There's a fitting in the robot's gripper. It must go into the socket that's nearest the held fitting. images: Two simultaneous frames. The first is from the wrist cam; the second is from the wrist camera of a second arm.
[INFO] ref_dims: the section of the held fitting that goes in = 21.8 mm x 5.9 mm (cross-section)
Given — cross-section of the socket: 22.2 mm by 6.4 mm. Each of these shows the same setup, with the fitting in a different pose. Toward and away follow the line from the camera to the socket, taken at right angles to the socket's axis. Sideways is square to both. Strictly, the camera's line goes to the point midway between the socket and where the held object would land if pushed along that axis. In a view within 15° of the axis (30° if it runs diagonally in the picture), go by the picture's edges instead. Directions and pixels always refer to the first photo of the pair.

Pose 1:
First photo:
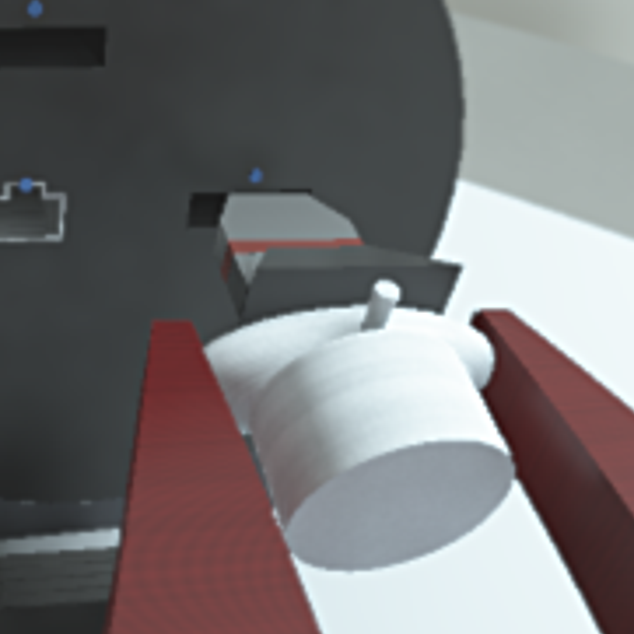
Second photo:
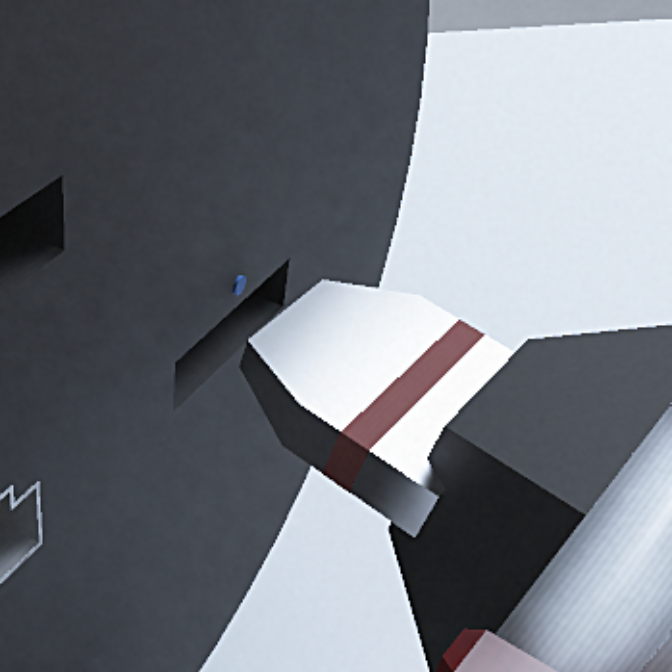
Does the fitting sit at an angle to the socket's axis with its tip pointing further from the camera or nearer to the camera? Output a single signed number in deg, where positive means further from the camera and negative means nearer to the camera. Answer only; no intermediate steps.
-4
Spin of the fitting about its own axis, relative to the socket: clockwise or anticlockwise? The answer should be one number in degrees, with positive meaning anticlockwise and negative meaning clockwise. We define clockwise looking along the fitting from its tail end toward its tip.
0
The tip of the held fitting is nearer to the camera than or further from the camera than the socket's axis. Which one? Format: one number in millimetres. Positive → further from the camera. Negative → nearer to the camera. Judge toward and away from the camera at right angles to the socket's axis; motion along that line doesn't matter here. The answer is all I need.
-3
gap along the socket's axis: 5 mm

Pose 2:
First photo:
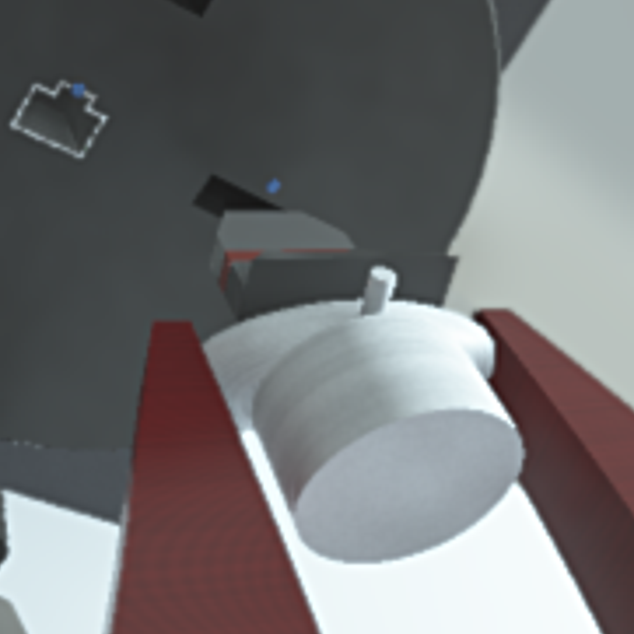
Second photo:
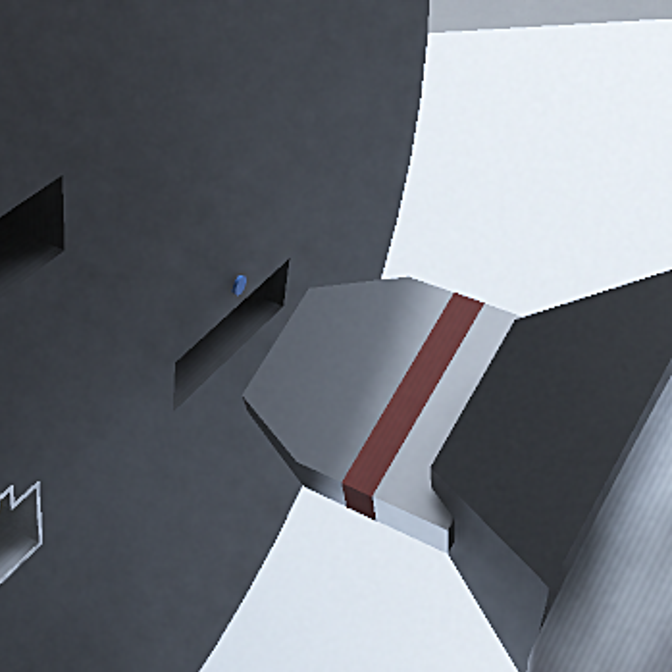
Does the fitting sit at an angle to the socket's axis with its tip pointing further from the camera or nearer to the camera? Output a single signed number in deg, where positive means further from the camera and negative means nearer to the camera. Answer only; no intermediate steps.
0
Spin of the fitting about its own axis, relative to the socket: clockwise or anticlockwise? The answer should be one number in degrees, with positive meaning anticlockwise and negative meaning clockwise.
26
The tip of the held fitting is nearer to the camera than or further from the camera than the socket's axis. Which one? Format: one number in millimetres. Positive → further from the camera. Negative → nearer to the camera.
-2
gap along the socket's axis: 6 mm

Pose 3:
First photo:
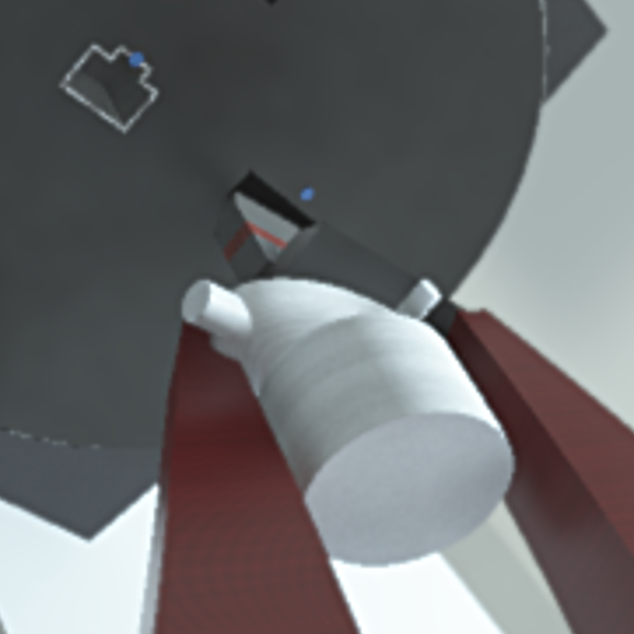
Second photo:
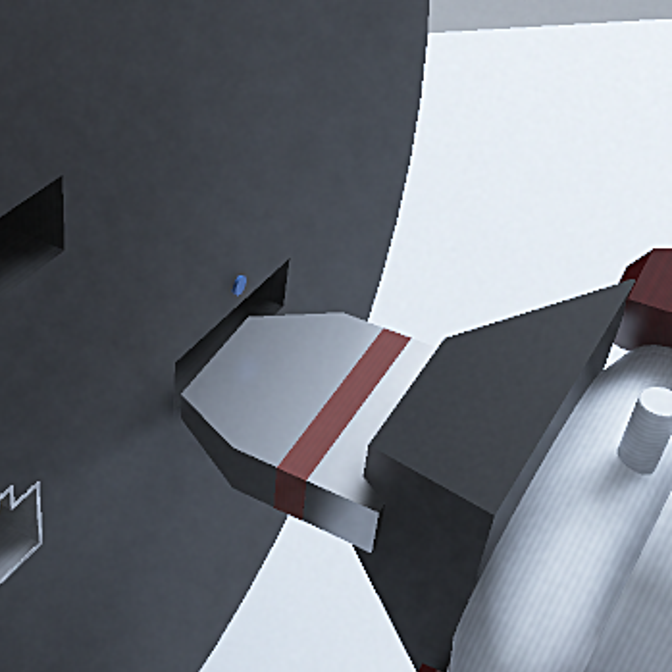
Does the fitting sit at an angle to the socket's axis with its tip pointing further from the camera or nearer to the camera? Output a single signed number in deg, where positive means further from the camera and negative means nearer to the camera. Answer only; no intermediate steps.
-1
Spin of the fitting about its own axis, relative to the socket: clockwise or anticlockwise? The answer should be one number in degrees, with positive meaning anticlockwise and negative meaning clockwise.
7
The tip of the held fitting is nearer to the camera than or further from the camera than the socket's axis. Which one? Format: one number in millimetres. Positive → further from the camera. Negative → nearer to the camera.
-3
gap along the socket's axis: 0 mm

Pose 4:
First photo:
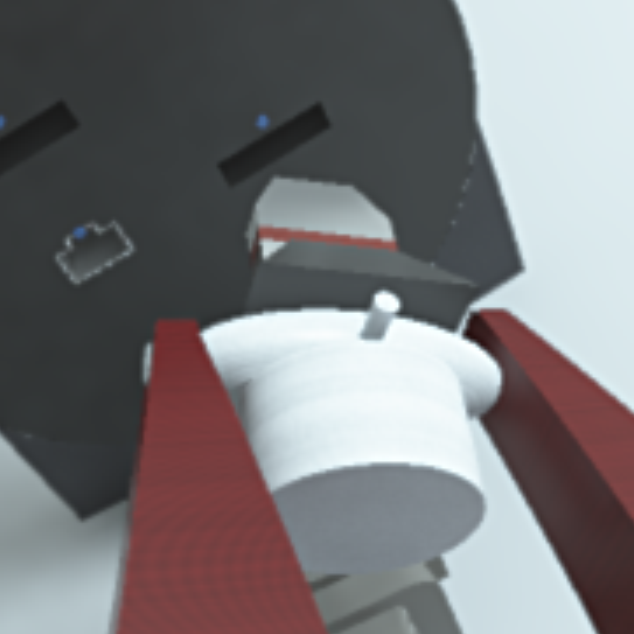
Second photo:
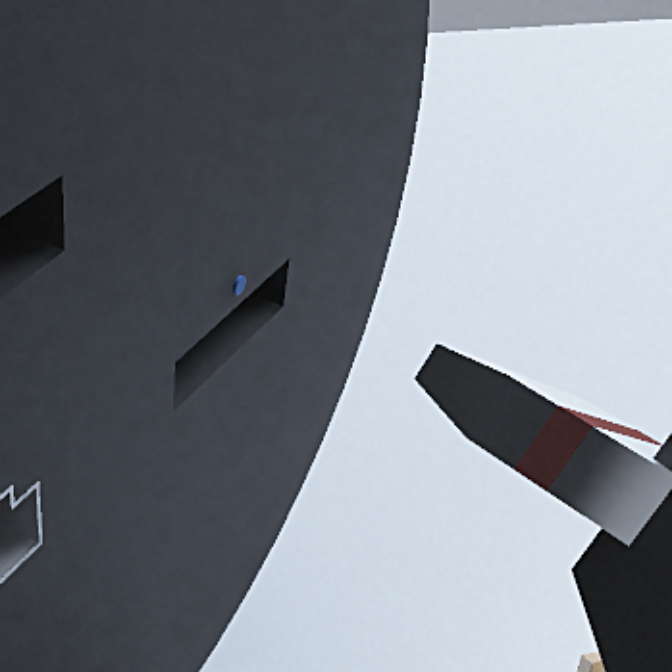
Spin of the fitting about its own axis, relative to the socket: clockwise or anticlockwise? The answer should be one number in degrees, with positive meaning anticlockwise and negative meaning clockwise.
-36
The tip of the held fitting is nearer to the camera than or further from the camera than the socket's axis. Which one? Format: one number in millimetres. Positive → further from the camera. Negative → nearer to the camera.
-6
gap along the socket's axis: 23 mm
